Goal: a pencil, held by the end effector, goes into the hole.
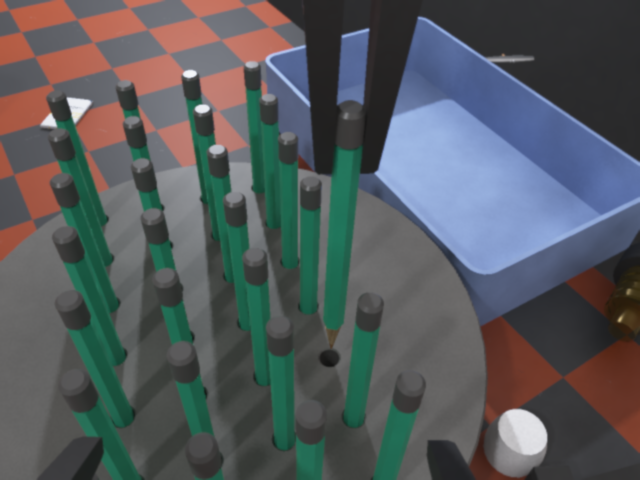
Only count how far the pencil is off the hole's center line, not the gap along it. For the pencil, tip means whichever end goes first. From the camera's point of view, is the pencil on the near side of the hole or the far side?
The near side.
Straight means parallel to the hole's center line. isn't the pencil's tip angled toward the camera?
no
